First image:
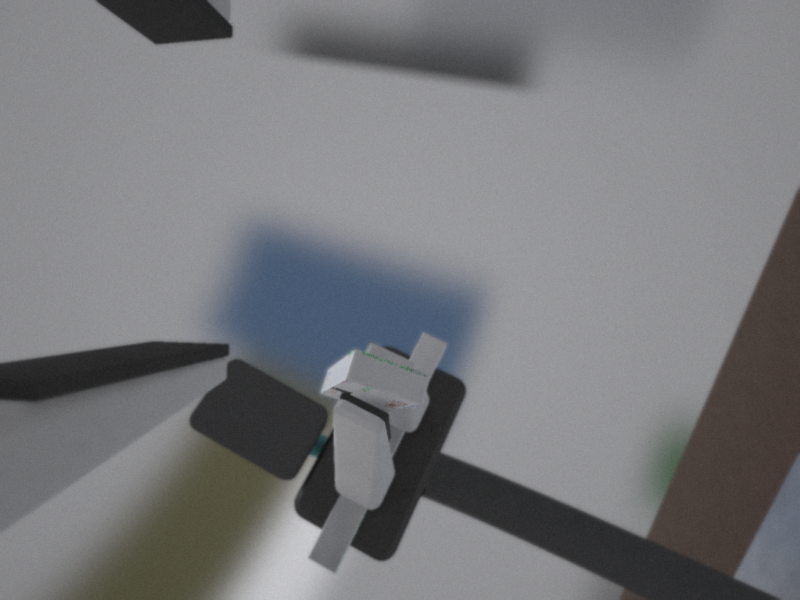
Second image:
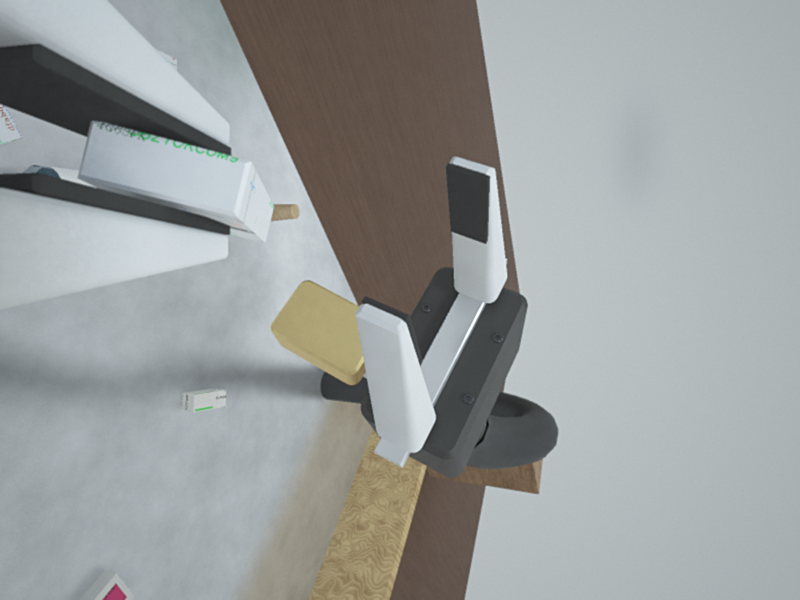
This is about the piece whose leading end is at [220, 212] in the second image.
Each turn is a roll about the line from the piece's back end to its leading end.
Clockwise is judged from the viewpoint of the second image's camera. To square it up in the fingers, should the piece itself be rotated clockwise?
no

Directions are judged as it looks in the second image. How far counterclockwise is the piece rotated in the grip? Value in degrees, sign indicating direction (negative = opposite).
-12

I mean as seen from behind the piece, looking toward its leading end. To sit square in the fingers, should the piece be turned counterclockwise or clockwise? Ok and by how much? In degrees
12 degrees counterclockwise
